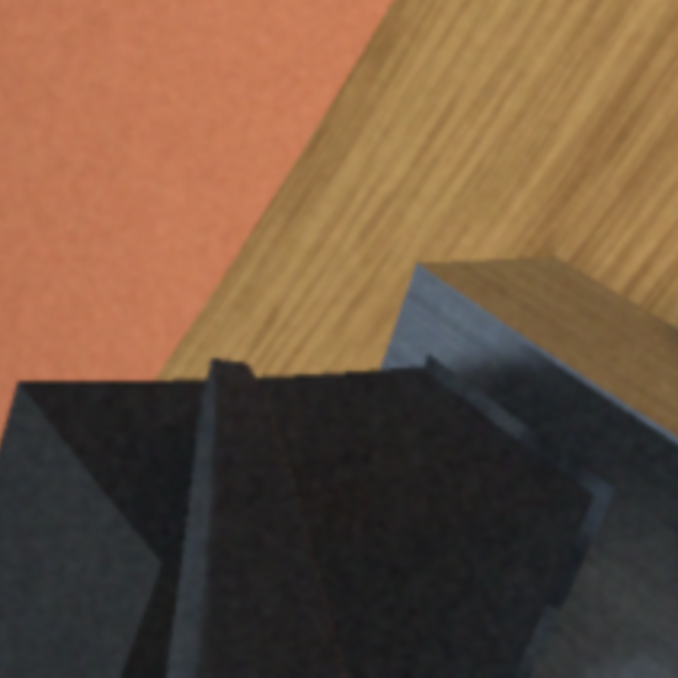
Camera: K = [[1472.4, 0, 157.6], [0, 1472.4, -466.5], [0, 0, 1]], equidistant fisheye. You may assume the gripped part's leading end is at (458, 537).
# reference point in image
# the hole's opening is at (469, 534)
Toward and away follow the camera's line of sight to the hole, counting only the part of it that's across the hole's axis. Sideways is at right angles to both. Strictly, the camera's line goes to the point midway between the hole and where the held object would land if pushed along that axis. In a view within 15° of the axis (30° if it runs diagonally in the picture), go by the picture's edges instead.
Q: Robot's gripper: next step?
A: It's lined up and straight, so slide it straight in.
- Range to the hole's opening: 20.0 cm
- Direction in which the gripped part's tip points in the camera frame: [0.85, 0.27, 0.45]
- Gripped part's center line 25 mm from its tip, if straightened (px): (296, 564)
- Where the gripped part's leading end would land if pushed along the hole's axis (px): (471, 535)
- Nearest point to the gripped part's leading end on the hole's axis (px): (456, 536)
